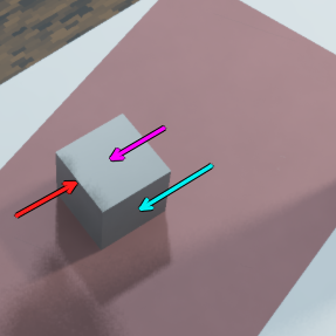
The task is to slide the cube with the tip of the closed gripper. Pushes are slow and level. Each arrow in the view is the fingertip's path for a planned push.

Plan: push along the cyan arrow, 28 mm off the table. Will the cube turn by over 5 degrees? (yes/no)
yes
